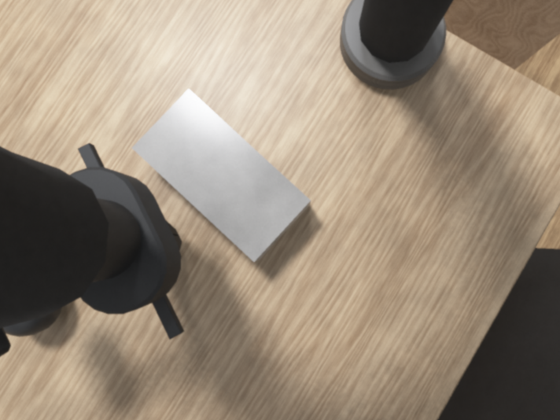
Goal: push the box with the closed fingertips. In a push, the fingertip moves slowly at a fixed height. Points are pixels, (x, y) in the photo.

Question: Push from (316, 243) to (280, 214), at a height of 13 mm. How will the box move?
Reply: It slides along with almost no turn.
